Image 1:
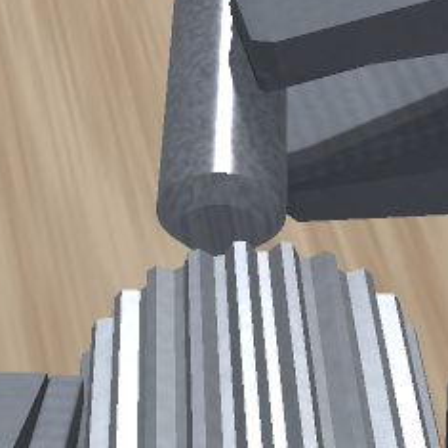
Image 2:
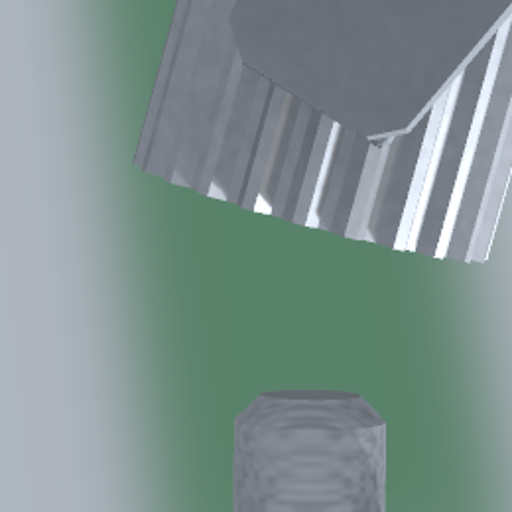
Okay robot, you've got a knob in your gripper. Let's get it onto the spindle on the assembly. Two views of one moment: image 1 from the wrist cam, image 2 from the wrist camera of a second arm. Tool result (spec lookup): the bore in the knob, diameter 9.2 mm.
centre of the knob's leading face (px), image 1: (251, 375)
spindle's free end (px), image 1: (220, 231)
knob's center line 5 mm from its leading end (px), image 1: (255, 437)
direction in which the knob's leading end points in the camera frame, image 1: [-0.05, -0.47, 0.88]
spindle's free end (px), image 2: (310, 394)
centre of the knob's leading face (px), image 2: (309, 209)
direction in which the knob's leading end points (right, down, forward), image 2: [-0.27, 0.96, 0.03]
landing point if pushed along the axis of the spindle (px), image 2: (307, 399)
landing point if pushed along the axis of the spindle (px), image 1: (254, 231)
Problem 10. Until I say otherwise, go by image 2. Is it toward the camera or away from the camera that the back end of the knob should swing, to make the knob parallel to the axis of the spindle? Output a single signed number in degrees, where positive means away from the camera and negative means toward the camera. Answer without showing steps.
6
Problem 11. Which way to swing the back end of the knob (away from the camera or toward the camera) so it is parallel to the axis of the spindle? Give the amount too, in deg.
6° away
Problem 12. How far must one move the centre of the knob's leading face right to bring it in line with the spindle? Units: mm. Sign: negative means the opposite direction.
0
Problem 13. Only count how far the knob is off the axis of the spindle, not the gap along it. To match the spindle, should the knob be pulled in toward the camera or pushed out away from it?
Pushed out
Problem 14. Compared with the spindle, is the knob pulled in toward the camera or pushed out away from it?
Pulled in
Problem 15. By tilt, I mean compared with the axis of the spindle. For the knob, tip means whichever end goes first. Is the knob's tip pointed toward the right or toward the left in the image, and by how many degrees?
Toward the left, 15°
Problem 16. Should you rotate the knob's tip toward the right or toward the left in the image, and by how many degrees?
Toward the right, 15°
